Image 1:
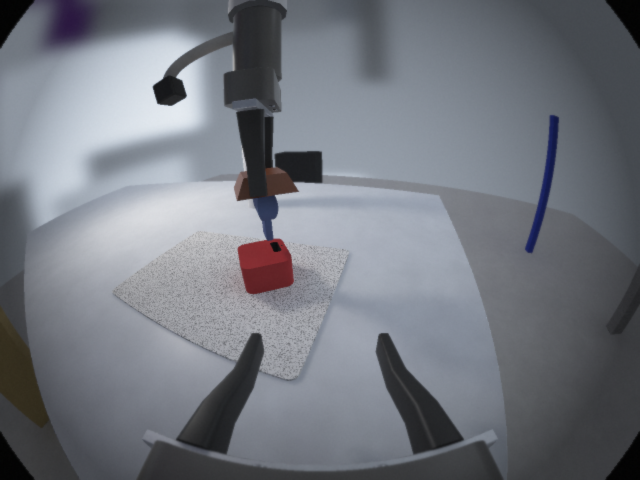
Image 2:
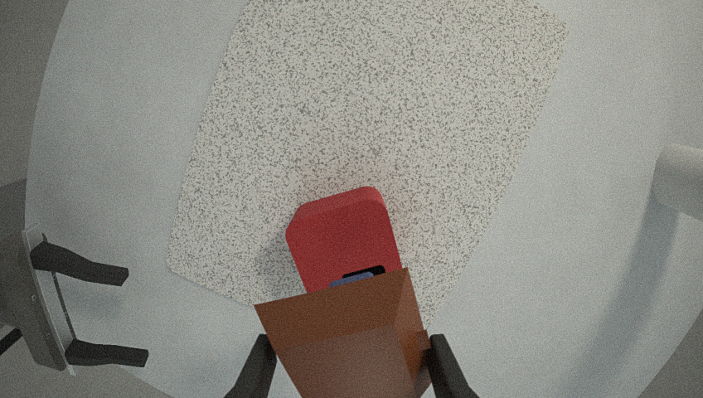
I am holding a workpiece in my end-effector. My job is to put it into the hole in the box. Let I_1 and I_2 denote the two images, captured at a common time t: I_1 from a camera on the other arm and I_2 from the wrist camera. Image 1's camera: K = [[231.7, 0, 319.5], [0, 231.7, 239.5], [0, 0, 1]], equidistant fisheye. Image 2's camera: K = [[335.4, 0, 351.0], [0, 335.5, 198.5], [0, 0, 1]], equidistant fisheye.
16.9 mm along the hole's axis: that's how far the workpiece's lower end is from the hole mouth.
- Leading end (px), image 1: (268, 236)
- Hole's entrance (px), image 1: (275, 246)
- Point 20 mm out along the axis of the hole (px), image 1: (273, 230)
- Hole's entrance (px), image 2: (364, 276)
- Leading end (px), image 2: (352, 282)
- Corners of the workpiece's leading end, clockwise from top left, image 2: (329, 281), (371, 271), (374, 282), (333, 292)
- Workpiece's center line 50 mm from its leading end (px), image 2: (350, 344)
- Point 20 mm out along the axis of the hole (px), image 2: (365, 294)
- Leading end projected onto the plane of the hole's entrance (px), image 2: (352, 267)
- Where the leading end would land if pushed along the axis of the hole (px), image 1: (270, 249)

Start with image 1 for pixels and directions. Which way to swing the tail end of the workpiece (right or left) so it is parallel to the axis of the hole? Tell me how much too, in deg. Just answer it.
Left, 0.2°

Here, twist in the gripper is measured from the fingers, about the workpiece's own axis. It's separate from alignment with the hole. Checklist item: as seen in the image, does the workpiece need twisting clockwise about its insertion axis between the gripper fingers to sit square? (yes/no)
Yes

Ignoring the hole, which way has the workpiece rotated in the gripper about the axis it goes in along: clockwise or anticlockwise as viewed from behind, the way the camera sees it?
anticlockwise

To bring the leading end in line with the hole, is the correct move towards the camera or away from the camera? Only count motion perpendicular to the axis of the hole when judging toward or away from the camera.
Away

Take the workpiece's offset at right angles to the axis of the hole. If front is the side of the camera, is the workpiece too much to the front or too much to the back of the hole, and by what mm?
Too much to the front, 6 mm.

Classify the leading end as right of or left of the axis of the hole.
Left

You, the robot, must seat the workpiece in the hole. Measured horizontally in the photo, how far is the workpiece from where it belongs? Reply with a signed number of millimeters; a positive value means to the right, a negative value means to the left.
-7 mm
